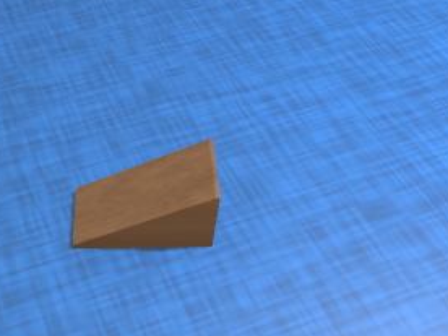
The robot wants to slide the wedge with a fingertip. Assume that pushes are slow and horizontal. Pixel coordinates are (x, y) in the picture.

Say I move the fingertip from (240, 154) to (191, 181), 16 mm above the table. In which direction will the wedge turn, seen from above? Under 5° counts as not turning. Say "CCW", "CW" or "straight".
straight
